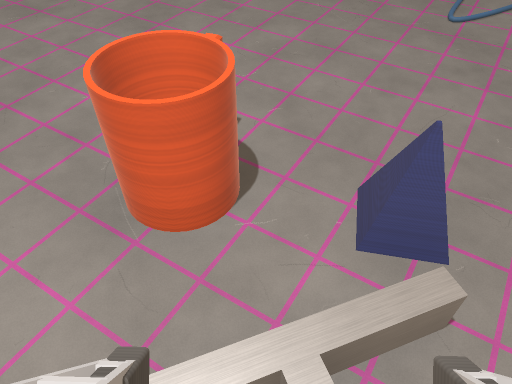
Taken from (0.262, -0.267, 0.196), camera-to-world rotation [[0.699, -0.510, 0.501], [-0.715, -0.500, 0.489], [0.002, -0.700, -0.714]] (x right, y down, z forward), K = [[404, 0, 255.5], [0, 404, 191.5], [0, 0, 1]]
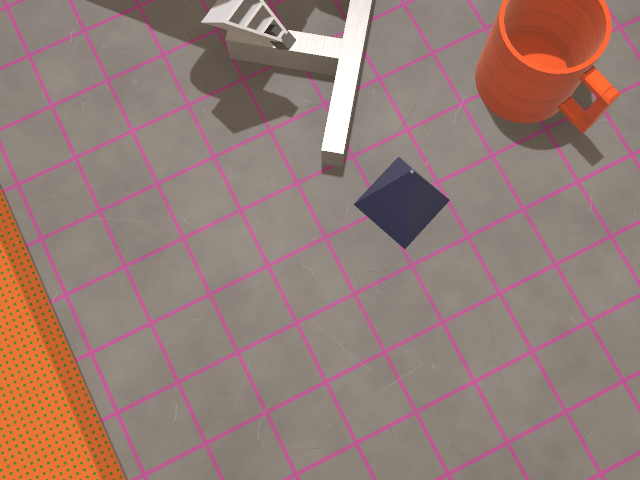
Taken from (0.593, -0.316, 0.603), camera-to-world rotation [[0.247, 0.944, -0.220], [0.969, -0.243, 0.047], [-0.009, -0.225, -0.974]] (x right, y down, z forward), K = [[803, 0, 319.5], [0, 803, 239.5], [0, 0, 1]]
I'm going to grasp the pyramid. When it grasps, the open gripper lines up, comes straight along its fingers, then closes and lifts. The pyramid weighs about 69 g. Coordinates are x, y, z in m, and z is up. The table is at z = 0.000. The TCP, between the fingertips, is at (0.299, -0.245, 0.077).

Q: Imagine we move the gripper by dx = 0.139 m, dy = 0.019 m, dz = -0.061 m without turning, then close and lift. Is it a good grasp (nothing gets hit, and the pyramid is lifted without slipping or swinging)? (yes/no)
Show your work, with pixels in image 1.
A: Open fingertips: (346, 216) and (484, 219)
Their height above the table: 0.016 m
Way in: clear.
The fingers overlap it by 0.018 m from their tips.
Width at the pads: 0.045 m
Once gripped, the pads press on it about 20° from head-on.
Weight: about 69 g
Center of mass: (408, 201)
The pads can hold that.
Answer: yes

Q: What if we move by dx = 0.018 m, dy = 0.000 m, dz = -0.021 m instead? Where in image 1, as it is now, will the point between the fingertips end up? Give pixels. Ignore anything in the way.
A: (320, 363)

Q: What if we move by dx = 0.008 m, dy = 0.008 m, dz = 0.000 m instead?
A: (287, 338)

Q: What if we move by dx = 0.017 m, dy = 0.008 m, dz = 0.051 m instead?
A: (325, 212)

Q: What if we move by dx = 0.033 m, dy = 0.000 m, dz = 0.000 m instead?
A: (357, 302)
